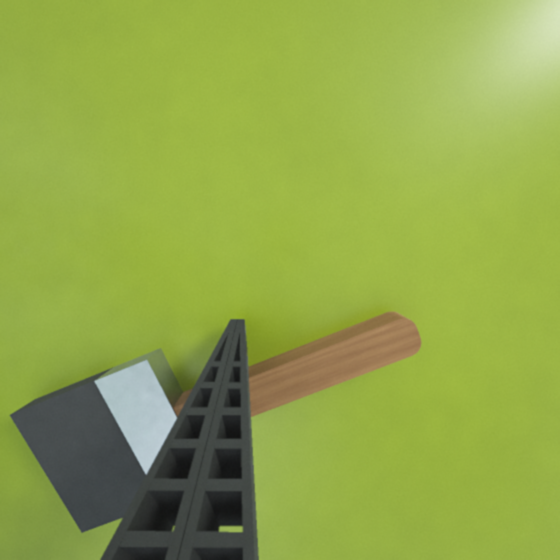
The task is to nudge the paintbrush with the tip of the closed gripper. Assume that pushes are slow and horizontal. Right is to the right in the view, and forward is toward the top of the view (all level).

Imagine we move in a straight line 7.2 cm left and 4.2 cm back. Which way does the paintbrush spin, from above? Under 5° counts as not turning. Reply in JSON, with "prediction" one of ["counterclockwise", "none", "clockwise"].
{"prediction": "counterclockwise"}
